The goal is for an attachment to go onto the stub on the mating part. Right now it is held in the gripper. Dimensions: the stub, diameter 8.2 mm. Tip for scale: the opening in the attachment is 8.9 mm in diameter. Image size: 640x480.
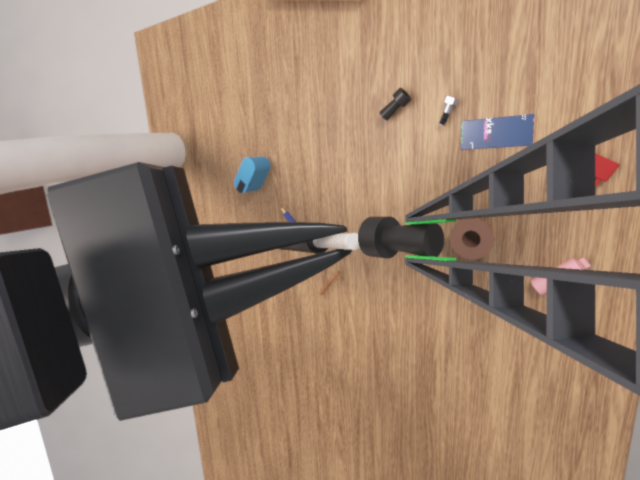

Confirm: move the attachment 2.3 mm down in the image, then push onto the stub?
No. Swing the attachment's tail end 3° up in the image and 20° closer to the camera, pivoting on its leading end. Then make that move, and guide it straight on.
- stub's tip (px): (354, 241)
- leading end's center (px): (371, 236)
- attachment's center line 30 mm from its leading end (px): (430, 240)
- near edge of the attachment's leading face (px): (357, 236)
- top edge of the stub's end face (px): (354, 233)
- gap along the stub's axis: 19.2 mm
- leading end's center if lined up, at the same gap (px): (372, 241)
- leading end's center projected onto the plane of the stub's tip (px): (354, 236)
